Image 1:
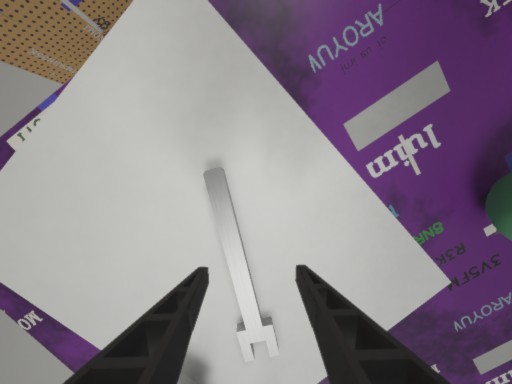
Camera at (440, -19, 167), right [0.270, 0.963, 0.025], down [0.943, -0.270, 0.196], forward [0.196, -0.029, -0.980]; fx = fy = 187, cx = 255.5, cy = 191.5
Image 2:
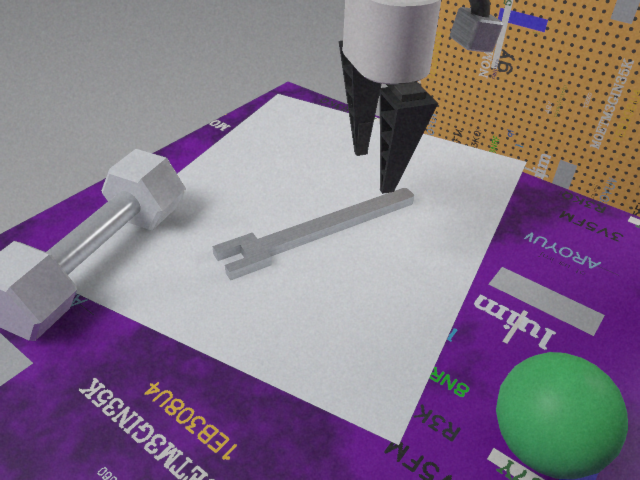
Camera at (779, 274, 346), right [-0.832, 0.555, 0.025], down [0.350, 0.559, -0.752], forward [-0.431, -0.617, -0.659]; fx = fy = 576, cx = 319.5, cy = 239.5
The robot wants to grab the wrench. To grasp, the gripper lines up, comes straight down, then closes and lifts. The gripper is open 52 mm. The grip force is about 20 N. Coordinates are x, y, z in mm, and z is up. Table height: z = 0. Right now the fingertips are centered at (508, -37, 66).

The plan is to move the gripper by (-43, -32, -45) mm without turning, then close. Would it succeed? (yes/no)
no
